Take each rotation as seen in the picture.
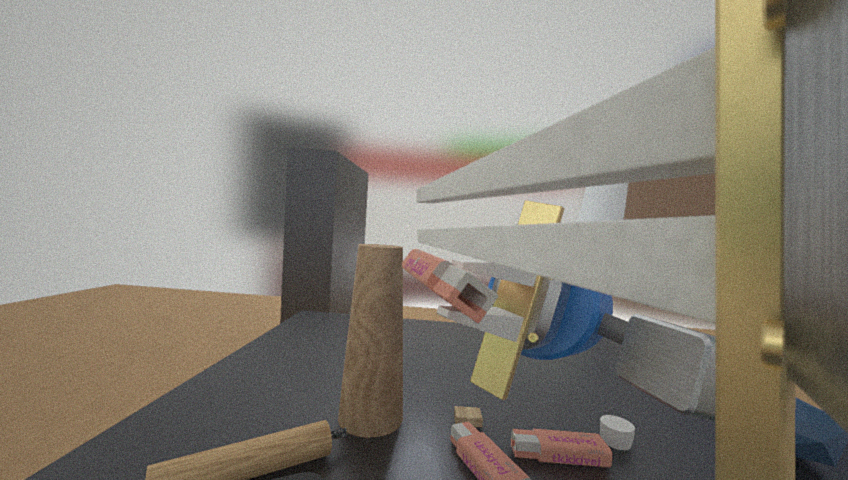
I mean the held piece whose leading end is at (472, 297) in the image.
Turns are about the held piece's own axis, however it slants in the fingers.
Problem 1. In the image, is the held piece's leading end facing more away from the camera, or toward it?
Toward
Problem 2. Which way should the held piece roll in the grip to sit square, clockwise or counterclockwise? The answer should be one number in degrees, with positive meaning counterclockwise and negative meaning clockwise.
21
